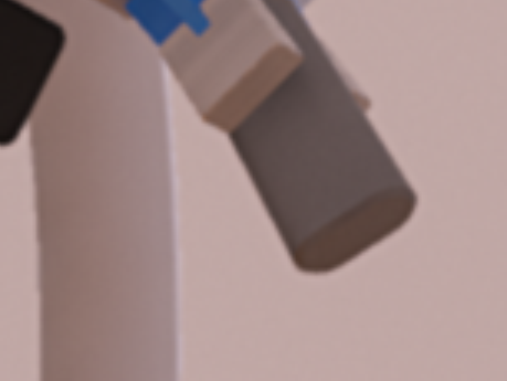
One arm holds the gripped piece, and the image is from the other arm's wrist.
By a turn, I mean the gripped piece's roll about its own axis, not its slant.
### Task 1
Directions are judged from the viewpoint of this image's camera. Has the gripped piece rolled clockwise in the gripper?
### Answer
Yes
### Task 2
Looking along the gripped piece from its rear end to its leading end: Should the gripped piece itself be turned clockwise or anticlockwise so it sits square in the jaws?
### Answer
Clockwise
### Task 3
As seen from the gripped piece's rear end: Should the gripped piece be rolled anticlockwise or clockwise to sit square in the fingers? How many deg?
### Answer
11° clockwise
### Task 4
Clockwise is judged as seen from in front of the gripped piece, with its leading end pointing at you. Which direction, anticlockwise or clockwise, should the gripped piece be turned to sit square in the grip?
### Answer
Anticlockwise
